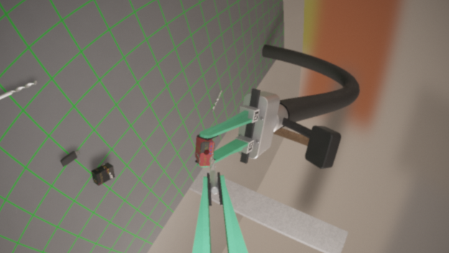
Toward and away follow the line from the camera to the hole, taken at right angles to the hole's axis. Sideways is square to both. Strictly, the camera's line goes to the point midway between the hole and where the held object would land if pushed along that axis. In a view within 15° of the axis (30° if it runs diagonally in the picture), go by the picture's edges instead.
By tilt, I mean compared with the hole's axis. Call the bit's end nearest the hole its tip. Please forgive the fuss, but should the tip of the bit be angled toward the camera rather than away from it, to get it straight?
Yes
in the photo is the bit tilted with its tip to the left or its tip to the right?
right
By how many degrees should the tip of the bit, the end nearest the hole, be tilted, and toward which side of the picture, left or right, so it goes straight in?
8° to the left
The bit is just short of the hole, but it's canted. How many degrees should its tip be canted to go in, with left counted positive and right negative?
+8°
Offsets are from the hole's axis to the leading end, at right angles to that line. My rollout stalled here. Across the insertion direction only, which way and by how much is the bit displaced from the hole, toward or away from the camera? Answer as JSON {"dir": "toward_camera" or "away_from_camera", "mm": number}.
{"dir": "away_from_camera", "mm": 2}
